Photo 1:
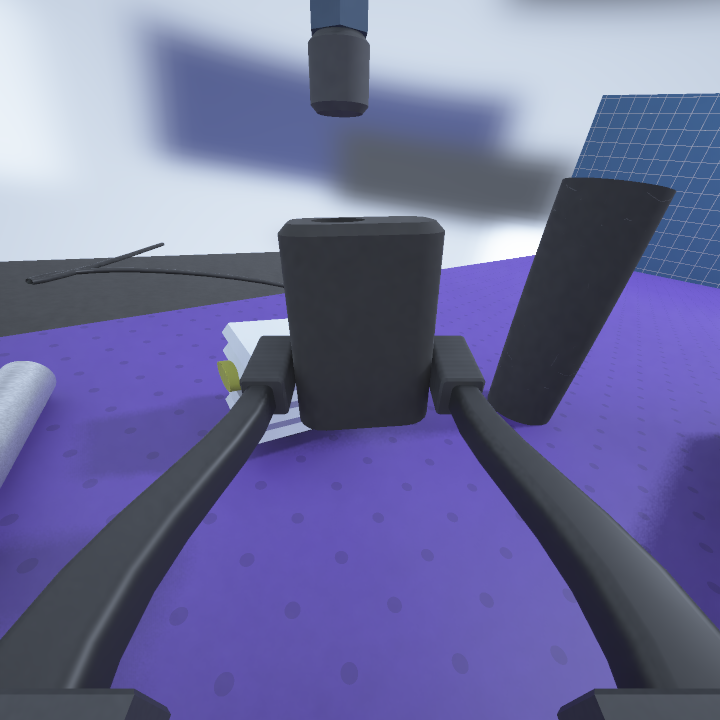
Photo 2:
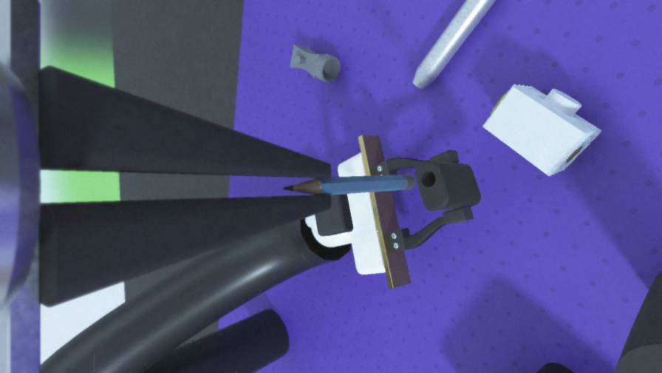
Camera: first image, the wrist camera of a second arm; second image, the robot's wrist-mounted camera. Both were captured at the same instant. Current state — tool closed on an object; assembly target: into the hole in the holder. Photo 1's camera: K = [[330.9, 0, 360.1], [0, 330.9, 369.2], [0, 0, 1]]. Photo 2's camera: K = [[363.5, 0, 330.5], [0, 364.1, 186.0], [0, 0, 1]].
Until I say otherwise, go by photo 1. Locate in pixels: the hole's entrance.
[338, 220]

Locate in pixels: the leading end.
[339, 113]

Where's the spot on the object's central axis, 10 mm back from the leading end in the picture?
[338, 30]

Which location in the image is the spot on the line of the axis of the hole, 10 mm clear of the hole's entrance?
[335, 160]

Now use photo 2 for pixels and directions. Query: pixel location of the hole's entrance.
[428, 179]

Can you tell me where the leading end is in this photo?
[410, 181]

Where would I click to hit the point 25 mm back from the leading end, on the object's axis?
[383, 183]

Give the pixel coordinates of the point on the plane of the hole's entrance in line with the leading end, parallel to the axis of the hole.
[425, 182]

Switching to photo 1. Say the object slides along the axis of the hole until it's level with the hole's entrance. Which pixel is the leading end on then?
[343, 221]

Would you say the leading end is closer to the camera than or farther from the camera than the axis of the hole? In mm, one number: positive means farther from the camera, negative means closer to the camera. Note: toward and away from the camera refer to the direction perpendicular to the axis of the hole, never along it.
-2.8

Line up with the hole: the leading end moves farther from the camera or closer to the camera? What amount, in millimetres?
2.8 mm farther

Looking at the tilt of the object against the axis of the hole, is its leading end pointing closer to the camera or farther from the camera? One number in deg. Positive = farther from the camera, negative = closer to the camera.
+2.0

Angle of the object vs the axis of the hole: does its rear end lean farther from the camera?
no

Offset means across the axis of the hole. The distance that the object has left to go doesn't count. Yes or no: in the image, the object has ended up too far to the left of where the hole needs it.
No

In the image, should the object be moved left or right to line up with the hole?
Left

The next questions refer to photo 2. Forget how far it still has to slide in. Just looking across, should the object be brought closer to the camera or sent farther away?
closer

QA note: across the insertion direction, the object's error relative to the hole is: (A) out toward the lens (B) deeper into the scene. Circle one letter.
B
